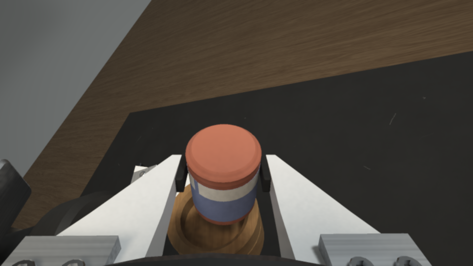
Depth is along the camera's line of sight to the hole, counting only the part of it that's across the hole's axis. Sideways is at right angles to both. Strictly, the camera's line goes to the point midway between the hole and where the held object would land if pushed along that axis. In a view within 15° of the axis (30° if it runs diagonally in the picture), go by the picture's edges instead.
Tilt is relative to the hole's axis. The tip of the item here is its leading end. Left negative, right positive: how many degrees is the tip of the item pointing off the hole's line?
-10.4°
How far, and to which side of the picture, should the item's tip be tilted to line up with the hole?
10.4° to the right
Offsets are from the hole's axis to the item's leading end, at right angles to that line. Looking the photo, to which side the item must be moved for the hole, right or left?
Left
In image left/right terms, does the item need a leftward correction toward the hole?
Yes
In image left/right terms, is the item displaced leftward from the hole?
No
